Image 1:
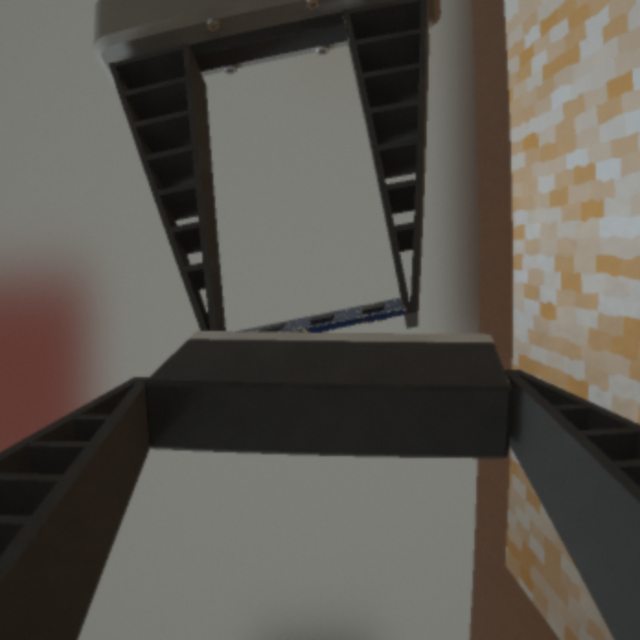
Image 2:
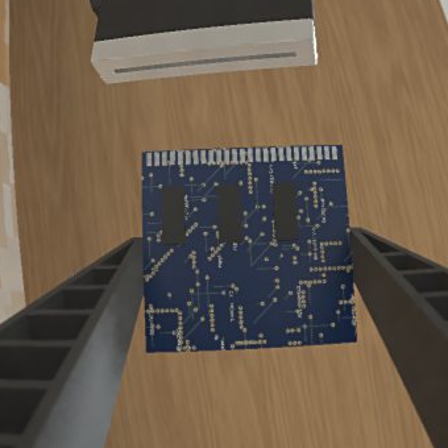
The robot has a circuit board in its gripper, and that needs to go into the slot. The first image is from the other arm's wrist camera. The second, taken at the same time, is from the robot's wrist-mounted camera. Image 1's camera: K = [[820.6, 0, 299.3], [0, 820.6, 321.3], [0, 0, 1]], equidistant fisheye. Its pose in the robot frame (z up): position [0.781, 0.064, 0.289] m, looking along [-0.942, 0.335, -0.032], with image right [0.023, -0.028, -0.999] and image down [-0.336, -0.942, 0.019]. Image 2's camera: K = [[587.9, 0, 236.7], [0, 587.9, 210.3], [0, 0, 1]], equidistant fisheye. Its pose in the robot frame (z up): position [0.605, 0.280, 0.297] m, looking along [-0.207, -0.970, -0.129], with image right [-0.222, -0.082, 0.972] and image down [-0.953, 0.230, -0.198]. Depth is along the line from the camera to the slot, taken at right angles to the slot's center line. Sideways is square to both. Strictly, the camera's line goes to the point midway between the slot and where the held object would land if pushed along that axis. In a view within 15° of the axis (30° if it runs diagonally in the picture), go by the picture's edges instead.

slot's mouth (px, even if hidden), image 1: (341, 362)
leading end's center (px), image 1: (302, 332)
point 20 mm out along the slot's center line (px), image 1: (347, 339)
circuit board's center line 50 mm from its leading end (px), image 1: (316, 317)
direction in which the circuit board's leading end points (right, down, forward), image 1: [-0.09, 0.08, -0.99]
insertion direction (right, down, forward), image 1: [-0.13, 0.23, -0.97]
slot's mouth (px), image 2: (202, 62)
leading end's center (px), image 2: (242, 148)
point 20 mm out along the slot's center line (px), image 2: (199, 124)
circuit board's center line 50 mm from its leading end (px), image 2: (252, 344)
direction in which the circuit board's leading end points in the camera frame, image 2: [-0.05, -0.98, 0.19]
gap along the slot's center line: 27.7 mm
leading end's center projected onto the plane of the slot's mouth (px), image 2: (243, 59)
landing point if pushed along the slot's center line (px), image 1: (286, 363)
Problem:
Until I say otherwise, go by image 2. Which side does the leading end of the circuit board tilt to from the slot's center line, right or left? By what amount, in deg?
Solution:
left, 4 degrees
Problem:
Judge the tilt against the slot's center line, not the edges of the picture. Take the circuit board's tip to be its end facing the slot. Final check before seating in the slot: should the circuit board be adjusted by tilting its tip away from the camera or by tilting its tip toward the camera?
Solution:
It should be adjusted by tilting its tip 8° away from the camera.
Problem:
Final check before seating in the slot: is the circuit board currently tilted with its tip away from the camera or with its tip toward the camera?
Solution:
It is tilted with its tip 8° toward the camera.
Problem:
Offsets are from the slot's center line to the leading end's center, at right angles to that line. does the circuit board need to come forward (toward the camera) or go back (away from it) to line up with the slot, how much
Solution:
back, 2.2 mm
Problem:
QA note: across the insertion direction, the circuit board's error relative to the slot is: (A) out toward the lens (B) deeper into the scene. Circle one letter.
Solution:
A
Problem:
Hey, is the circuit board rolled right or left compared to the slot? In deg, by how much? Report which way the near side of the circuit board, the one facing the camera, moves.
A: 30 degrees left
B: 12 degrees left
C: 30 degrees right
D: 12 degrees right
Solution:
D
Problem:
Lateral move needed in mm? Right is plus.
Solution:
-11.6 mm
